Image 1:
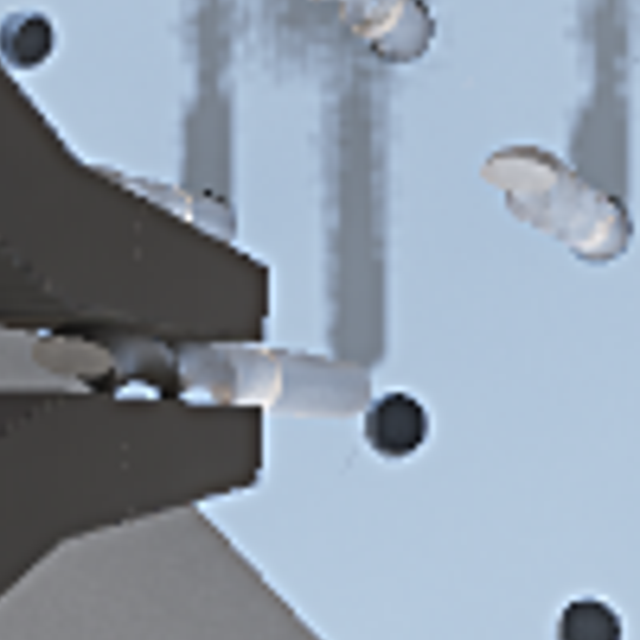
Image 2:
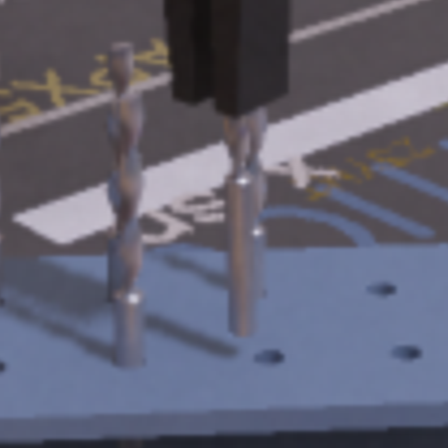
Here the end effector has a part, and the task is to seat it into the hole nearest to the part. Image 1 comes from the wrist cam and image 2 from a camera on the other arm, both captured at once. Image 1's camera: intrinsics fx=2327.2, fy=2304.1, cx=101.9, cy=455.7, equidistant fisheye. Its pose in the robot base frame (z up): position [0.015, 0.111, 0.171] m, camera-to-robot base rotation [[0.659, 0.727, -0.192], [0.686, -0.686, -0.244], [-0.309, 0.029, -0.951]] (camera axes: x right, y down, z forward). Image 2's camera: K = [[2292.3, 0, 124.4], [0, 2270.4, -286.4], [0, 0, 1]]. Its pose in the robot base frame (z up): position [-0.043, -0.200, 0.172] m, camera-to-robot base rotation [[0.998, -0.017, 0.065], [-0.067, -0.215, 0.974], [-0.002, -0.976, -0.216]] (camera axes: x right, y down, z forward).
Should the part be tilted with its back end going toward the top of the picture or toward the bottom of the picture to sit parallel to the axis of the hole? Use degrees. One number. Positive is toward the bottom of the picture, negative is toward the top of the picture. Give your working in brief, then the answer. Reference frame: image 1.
Leading end at [344, 390]
50 mm back along its center line: [86, 359]
If it were straight, that would be at [114, 392]
The difference has a component of 32.6 px toward the top of the picture
At about 21.73 px/mm, that's 32.6 / 21.73 = 1.5 mm
Its back end leans asin(1.5 / 50) = 2° that way, so its leading end points toward the bottom of the picture
Answer: 2
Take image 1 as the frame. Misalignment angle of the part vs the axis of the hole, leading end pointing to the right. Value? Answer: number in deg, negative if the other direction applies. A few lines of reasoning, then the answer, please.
Leading end at [344, 390]
50 mm back along its center line: [86, 359]
If it were straight, that would be at [114, 392]
The difference has a component of 27.9 px to the left
At about 20.87 px/mm, that's 27.9 / 20.87 = 1.3 mm
Its back end leans asin(1.3 / 50) = 1° that way, so its leading end points to the right
Answer: 1
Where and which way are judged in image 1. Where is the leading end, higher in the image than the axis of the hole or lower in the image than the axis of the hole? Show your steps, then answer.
Leading end at [344, 390], hole at [394, 424]
Gap along the axis ≈ 4.0 mm
Pushed straight in, it lands at [356, 389]
Its miss has a component of 34.2 px toward the top of the picture
Scale that way ≈ 14.63 px/mm
Offset = 34.2 / 14.63 = 2.3 mm
Answer: higher
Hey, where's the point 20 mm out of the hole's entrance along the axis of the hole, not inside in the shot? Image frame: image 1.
[331, 429]
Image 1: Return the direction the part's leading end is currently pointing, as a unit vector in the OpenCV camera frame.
[0.33, 0.00, 0.94]
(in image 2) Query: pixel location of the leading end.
[243, 332]
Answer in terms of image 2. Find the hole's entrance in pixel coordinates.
[268, 356]
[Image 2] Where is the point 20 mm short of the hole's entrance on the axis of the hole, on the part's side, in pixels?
[269, 223]
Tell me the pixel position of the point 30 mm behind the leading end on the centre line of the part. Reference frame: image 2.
[236, 130]
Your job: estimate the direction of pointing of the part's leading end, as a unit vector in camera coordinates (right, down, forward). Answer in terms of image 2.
[0.04, 0.98, 0.22]
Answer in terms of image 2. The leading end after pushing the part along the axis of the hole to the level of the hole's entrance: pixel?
[243, 358]
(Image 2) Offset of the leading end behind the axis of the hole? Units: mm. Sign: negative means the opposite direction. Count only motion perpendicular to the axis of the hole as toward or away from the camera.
-0.7
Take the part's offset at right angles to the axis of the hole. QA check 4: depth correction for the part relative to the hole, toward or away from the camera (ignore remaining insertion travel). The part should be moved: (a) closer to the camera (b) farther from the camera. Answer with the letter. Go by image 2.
b
